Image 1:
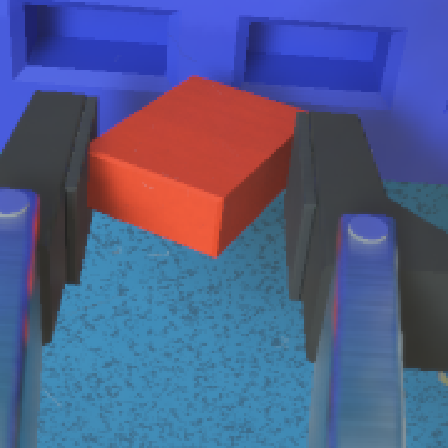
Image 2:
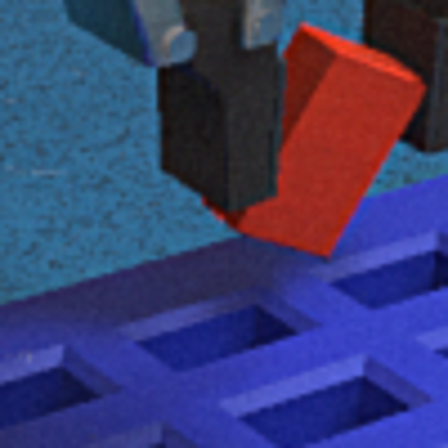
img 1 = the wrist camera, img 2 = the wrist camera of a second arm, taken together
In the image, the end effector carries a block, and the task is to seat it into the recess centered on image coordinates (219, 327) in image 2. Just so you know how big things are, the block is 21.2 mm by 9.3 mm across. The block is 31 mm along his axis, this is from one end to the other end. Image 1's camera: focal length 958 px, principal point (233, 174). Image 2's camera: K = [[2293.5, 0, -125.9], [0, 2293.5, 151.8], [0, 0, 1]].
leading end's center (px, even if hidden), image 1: (251, 119)
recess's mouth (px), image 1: (317, 64)
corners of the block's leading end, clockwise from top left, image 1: (197, 77), (313, 114), (305, 161), (193, 123)
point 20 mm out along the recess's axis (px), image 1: (325, 132)
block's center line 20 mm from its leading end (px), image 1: (188, 170)
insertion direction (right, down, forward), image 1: [0.01, -0.59, 0.80]
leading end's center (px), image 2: (263, 231)
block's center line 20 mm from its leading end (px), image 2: (328, 117)
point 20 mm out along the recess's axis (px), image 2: (228, 207)
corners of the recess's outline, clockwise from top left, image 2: (134, 330), (257, 292), (305, 324), (180, 364)
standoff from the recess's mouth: 11 mm
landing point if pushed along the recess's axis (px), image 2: (258, 298)
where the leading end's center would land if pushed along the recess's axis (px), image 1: (250, 81)

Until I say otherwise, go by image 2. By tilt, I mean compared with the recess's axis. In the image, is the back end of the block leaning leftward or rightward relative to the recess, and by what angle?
Rightward, 25°

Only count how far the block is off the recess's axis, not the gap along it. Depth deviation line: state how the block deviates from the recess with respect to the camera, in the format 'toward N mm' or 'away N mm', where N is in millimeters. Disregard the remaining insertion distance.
away 10 mm

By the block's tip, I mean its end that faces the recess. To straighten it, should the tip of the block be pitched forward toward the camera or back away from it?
The tip should be pitched back away from the camera.

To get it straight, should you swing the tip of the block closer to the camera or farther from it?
farther

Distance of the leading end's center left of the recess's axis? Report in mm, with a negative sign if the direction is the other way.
-5

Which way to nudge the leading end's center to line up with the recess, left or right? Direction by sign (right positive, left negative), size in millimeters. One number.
-5

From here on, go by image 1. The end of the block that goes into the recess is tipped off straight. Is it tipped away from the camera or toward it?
away

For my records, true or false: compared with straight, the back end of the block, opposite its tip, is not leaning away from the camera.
True

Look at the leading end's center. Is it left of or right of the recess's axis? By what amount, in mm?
left, 11 mm

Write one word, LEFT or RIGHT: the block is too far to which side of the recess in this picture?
LEFT
